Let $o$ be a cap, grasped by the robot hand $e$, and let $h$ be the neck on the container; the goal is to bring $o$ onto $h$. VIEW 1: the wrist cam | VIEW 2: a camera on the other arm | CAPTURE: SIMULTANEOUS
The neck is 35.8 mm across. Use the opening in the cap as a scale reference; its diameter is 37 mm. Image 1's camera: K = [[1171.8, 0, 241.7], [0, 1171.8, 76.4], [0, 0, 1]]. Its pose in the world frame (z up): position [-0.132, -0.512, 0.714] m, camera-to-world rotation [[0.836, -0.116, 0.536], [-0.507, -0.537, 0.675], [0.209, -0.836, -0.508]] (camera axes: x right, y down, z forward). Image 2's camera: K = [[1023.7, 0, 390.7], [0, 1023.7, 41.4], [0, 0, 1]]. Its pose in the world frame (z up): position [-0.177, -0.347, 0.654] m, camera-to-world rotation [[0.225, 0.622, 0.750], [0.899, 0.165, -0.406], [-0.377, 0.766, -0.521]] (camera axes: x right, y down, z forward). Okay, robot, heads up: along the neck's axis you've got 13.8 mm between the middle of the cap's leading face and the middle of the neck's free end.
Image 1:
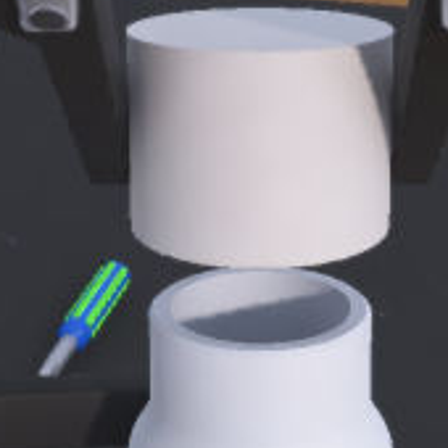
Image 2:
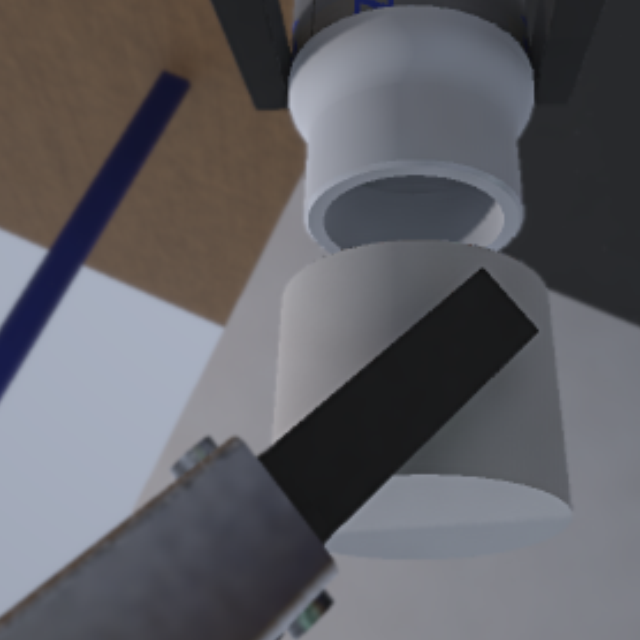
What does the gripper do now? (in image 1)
It's lined up and straight, so slide it straight on.
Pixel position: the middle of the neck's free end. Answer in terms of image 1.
[259, 304]
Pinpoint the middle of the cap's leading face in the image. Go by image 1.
[259, 223]
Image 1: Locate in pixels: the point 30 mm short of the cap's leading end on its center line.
[259, 36]
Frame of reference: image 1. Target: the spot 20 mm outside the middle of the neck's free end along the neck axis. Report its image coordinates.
[259, 185]
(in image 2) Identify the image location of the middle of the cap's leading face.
[415, 303]
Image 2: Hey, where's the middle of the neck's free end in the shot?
[413, 223]
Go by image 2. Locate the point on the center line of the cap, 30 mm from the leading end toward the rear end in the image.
[419, 510]
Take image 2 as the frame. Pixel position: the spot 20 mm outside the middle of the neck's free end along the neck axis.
[415, 341]
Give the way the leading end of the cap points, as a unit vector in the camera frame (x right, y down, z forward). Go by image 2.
[0.00, -0.77, 0.64]
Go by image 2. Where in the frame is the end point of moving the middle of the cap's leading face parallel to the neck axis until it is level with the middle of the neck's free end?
[413, 223]
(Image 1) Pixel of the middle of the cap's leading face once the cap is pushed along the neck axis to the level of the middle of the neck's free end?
[259, 304]
